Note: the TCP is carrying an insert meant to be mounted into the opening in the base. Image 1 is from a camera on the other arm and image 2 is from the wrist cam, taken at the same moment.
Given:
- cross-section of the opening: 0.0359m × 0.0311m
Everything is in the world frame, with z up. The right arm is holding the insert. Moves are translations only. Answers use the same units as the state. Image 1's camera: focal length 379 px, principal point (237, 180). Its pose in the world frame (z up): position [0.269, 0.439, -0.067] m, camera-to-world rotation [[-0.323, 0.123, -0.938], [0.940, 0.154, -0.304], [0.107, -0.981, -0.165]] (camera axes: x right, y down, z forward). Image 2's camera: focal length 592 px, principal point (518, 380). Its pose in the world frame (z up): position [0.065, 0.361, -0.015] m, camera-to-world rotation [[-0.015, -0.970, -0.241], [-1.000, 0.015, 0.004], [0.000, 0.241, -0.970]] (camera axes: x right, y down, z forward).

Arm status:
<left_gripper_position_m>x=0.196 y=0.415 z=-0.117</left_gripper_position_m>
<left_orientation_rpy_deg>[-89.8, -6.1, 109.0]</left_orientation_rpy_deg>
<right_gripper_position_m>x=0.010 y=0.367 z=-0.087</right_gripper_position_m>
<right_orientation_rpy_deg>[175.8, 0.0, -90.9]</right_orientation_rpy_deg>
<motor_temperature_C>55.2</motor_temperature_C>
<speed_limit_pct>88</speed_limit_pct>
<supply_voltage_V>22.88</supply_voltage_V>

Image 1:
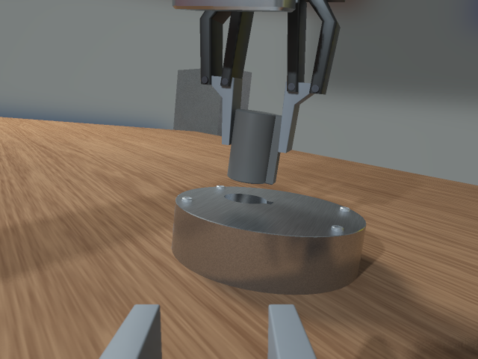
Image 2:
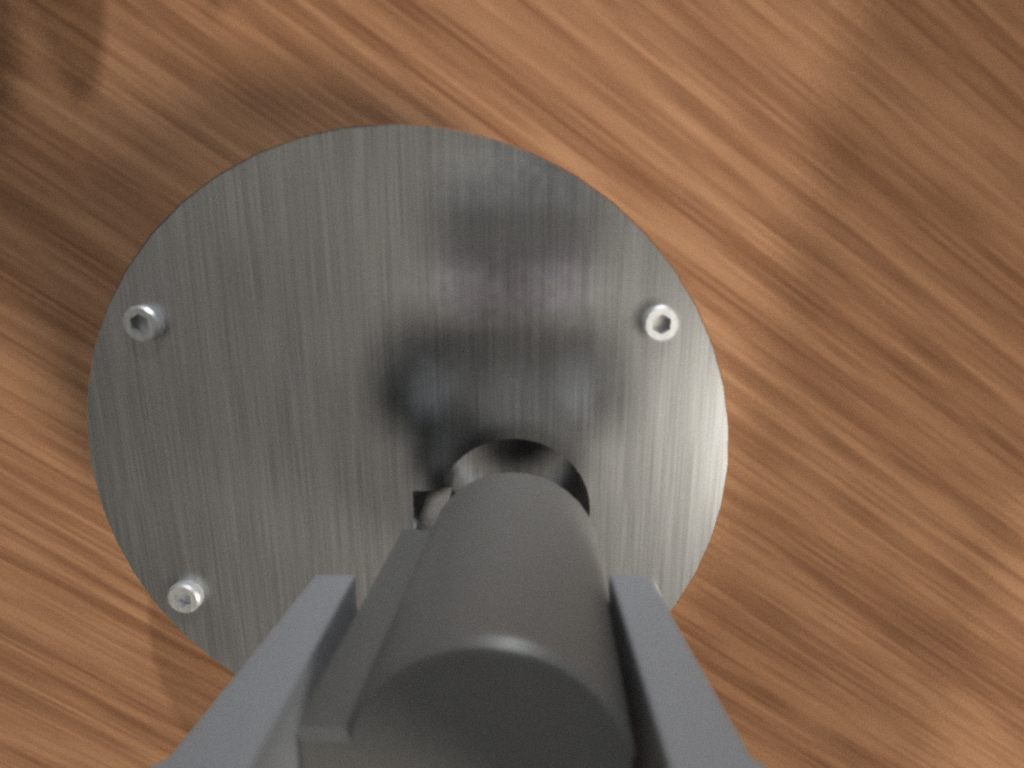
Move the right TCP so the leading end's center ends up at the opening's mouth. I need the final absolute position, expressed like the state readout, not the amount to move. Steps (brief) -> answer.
Now at x=0.010 y=0.367 z=-0.087
Move by x=0.000 y=0.000 z=-0.014
x: 0.010 + 0.000 = 0.010
y: 0.367 + 0.000 = 0.367
z: -0.087 - 0.014 = -0.101
Final answer: x=0.010 y=0.367 z=-0.101

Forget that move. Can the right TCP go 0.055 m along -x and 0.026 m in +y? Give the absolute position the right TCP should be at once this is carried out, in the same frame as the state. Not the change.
x=-0.045 y=0.393 z=-0.087
